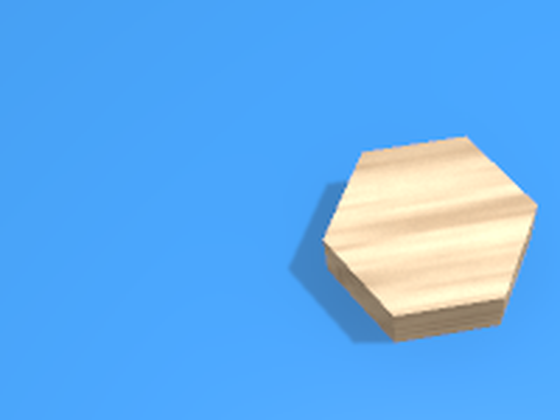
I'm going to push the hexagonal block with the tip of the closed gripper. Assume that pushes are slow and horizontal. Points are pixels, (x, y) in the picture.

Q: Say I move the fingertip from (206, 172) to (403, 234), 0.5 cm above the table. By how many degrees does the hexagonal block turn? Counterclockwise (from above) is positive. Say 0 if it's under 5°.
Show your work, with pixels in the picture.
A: In the picture, it goes mostly right.
The center of mass is at (430, 238). Projected to the push's height, it's at (430, 243).
The push's line passes through the center of mass.
Pushing right, through the center of mass, slides it with almost no turn.
Answer: 0
